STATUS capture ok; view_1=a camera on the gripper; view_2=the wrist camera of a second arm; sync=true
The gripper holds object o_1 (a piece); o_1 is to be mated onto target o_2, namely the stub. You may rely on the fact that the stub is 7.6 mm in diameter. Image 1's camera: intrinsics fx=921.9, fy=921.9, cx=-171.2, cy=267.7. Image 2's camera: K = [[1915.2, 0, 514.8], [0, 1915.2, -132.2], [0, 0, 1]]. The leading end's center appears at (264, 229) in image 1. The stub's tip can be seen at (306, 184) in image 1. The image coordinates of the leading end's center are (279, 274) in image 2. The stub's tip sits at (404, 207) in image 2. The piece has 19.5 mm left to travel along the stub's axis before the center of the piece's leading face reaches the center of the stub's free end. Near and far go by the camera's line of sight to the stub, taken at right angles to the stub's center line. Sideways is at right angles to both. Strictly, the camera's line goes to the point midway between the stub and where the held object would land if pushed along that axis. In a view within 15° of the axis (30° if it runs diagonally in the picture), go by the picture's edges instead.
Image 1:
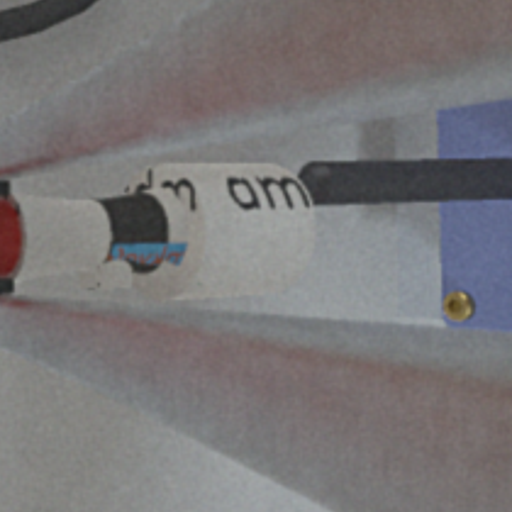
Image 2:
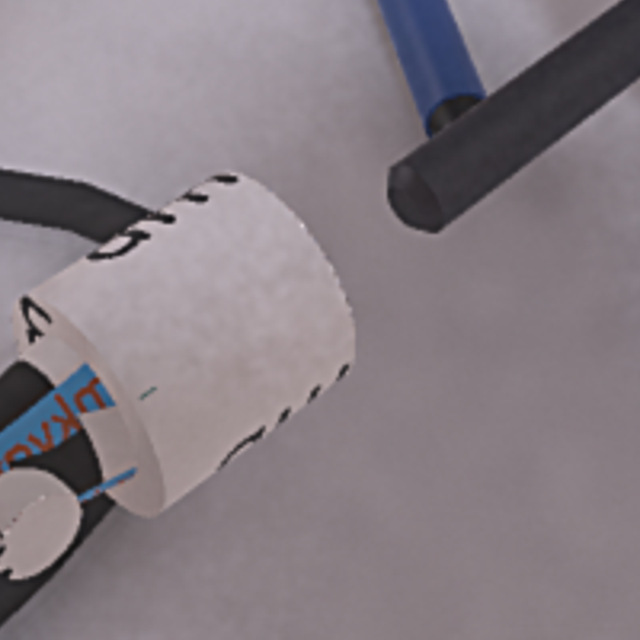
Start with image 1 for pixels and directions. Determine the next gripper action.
Swing the piece's back end 2 degrees farther from the camera, pivoting on its leading end. Shift the piece 6.8 mm up in the image and 12.1 mm farther from the camera. Then push it straight on.
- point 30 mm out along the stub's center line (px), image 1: (151, 188)
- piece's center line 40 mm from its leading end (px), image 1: (27, 236)
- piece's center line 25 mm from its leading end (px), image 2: (18, 453)
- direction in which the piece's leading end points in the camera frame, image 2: [0.70, -0.41, 0.59]
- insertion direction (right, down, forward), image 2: [0.69, -0.44, 0.57]
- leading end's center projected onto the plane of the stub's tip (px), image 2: (449, 149)
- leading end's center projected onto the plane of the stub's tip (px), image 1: (367, 224)

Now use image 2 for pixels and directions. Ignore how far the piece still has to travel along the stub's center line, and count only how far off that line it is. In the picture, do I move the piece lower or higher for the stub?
Move it lower in the picture.

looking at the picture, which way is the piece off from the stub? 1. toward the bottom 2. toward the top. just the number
2
